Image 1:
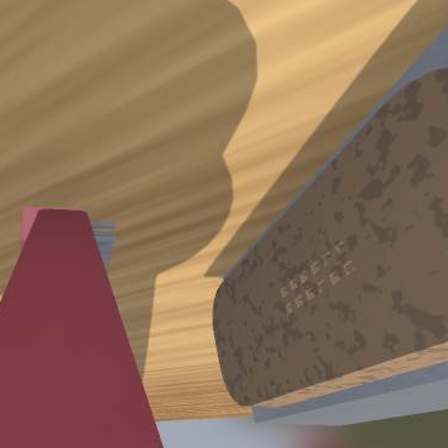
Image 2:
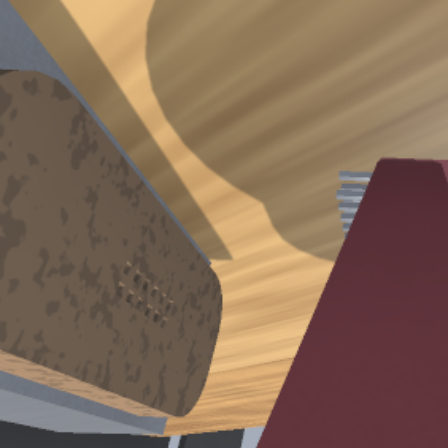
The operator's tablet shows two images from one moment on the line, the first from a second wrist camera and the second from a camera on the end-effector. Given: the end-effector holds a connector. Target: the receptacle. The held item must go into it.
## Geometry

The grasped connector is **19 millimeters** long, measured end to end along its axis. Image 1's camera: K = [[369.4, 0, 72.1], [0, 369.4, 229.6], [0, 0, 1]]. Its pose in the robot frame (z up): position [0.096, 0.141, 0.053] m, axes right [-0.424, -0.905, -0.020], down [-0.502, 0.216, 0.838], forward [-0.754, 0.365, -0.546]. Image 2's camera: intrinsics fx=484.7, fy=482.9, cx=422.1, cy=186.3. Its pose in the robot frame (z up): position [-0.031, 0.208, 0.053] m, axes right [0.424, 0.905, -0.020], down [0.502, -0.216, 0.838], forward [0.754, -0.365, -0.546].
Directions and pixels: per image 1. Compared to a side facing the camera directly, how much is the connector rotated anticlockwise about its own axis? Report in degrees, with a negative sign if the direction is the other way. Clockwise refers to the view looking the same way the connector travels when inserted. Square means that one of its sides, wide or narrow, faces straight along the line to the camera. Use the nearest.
+30
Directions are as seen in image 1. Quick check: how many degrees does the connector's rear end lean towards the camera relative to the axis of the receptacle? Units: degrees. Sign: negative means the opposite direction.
0
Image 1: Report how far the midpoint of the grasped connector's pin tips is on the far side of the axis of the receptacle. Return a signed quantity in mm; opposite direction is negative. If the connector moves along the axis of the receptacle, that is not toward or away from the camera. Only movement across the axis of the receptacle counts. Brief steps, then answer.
Image 1: leading end at (109, 254), receptacle at (312, 281)
Image 2: leading end at (343, 213), receptacle at (147, 298)
Let g be the gap along the axis, d the offset away from image 1's camera, and s the offset downward in image 1
s ≈ -3.9 mm
In image 1 it looks 37.9 mm out along the axis: 0.82 g + 0.57 d + 0.02 s = 37.9
In image 2 it looks 26.8 mm out along the axis: 0.89 g - 0.31 d - 0.33 s = 26.8
Solving: g = 34.6 mm, d = 16.9 mm
So: +16.9
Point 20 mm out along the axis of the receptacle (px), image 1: (202, 277)
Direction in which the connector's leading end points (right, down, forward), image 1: [1.00, 0.04, 0.03]
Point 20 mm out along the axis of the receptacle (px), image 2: (261, 302)
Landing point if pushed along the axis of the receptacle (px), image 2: (136, 204)
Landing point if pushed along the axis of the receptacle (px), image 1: (261, 260)
